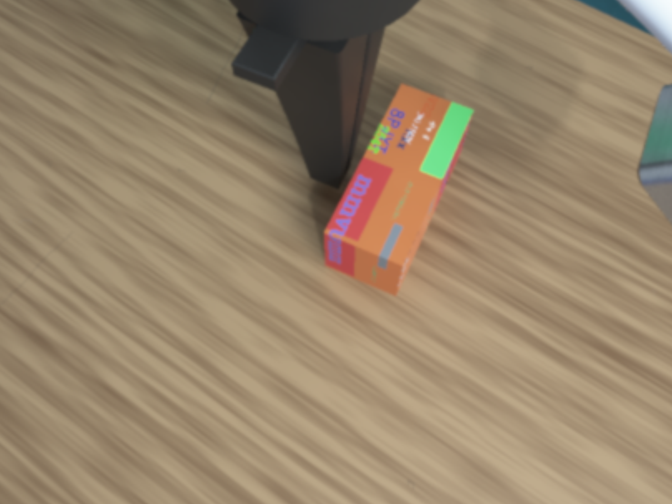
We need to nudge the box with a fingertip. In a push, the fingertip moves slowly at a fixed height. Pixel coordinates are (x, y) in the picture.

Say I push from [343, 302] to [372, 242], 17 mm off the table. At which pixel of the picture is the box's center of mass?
[398, 188]

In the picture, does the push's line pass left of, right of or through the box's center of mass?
Through it

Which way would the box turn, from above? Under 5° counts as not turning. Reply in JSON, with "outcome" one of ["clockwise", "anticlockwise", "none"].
{"outcome": "none"}
